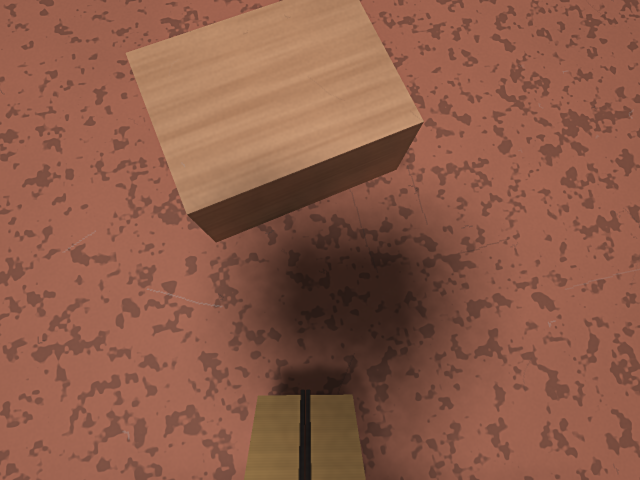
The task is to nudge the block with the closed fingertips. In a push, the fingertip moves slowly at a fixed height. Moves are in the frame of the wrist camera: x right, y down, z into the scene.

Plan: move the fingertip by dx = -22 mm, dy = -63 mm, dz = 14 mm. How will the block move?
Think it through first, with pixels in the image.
The push goes from (305, 426) to (214, 130).
In the image, it goes mostly up.
The center of mass is at (277, 118).
The push's line passes left of the center of mass.
Pushing up, left of the center of mass, turns it clockwise.
Answer: It slides, and turns clockwise by about 45° (seen from above).
